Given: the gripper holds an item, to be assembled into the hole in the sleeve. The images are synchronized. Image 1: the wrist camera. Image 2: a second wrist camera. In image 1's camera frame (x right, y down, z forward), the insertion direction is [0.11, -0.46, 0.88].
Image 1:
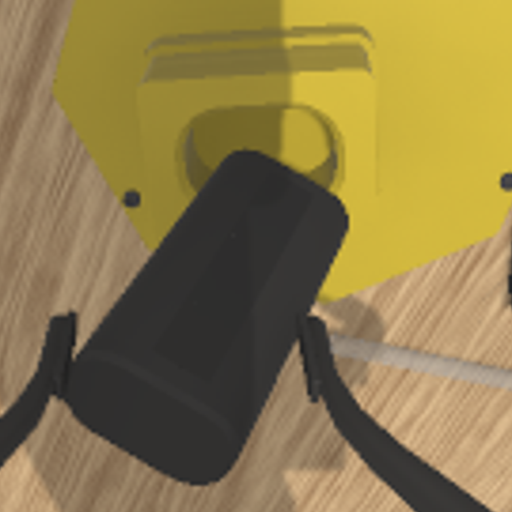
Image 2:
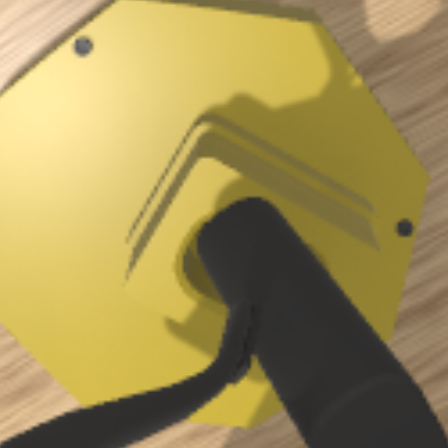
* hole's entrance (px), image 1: (260, 162)
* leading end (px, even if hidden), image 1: (280, 204)
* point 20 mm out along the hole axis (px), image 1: (256, 203)
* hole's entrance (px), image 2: (252, 274)
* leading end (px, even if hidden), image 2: (253, 256)
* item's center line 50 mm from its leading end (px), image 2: (345, 391)
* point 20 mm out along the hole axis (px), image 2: (254, 316)
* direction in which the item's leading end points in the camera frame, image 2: [-0.38, -0.49, 0.78]
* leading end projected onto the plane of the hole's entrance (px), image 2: (253, 243)
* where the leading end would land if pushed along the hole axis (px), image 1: (280, 190)
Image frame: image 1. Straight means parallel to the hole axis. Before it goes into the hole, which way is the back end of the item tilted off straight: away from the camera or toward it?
The back end is tilted 7° away from the camera.
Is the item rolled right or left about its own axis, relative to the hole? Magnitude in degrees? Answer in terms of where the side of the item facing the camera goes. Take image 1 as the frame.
right, 29°
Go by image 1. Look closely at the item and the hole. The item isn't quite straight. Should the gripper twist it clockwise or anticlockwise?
anticlockwise
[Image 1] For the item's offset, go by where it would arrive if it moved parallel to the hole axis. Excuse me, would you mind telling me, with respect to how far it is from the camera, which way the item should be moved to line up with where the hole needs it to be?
Nearer the camera
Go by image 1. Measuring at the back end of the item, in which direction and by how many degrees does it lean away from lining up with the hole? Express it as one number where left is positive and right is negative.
+16°
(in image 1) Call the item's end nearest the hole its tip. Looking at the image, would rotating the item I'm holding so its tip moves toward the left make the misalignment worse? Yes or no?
No
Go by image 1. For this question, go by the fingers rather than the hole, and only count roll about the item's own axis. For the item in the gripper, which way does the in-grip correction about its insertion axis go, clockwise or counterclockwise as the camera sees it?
counterclockwise
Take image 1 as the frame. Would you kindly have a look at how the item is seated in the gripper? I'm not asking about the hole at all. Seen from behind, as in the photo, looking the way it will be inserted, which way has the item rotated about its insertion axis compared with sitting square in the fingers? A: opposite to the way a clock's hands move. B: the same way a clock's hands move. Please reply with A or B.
B
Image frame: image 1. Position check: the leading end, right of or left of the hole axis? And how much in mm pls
right, 4.7 mm
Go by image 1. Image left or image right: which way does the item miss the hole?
Image right
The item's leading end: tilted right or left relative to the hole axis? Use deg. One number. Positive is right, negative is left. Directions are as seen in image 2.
-17
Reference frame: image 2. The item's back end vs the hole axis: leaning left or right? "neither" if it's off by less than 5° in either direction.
right
